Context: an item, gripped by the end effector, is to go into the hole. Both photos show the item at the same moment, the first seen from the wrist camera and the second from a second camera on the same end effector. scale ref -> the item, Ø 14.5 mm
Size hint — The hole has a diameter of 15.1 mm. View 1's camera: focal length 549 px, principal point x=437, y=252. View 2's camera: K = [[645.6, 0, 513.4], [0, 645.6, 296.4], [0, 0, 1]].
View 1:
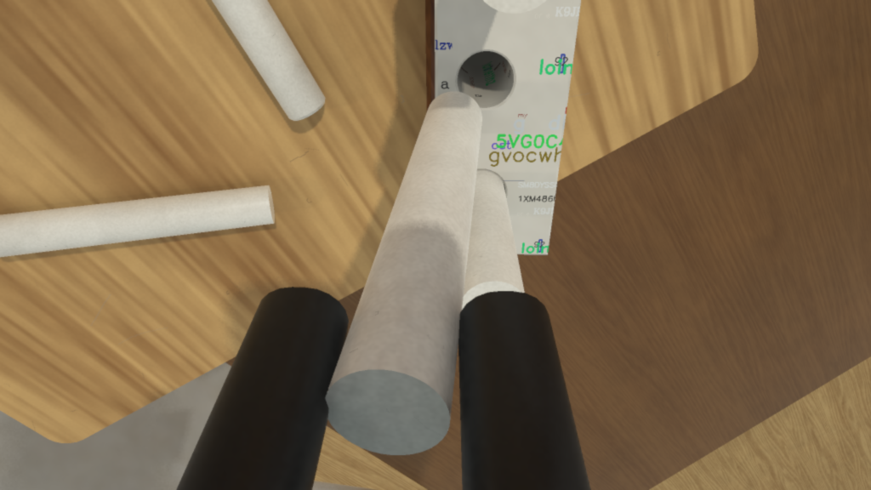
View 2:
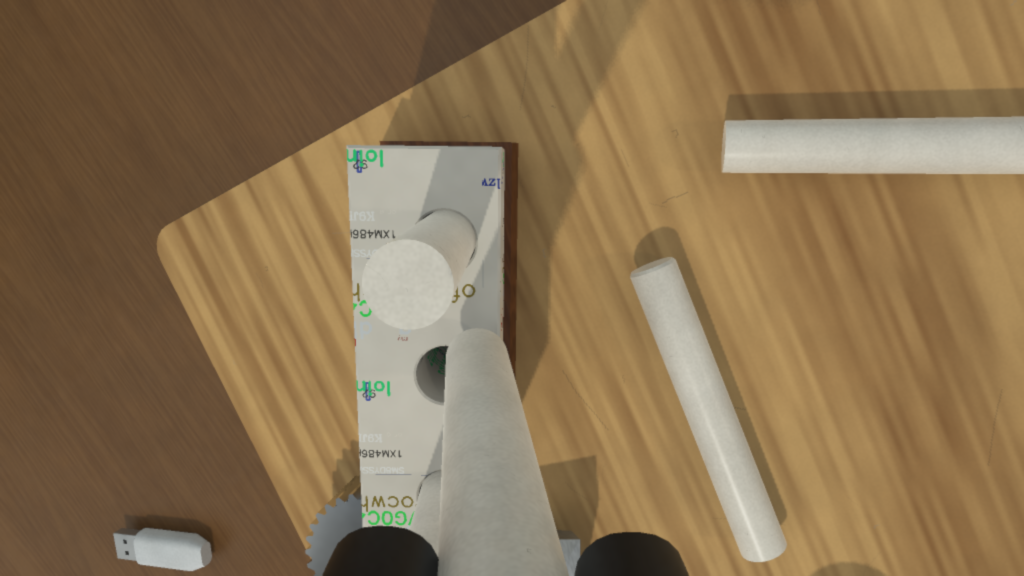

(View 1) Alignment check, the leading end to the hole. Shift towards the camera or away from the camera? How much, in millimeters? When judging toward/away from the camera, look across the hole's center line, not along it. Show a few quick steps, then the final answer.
View 1: leading end at x=454, y=117, hole at x=485, y=80
View 2: leading end at x=476, y=356, hole at x=445, y=375
Let g be the gap along the axis, d the offset away from view 1's camera, and s the offset to the right in view 1
s ≈ -9.2 mm
In view 1 it looks 7.1 mm out along the axis: 0.29 g + 0.95 d + 0.1 s = 7.1
In view 2 it looks -6.3 mm out along the axis: 0.34 g - 0.85 d + 0.4 s = -6.3
Solving: g = 7.6 mm, d = 6.1 mm
Answer: Towards, 6.1 mm
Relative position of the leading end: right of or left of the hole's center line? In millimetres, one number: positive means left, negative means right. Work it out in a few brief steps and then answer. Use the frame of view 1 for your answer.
Leading end at x=454, y=117, hole at x=485, y=80
Gap along the axis ≈ 7.7 mm
Pushed straight in, it lands at x=454, y=107
Its miss has a component of 34.3 px left
Scale that way ≈ 3.74 px/mm
Offset = 34.3 / 3.74 = 9.2 mm
Answer: 9.2
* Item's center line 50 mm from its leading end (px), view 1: x=433, y=211
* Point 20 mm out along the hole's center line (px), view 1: x=490, y=105
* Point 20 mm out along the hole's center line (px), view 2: x=436, y=405
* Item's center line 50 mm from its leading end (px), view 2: x=487, y=450
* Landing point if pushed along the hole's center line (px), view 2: x=478, y=347
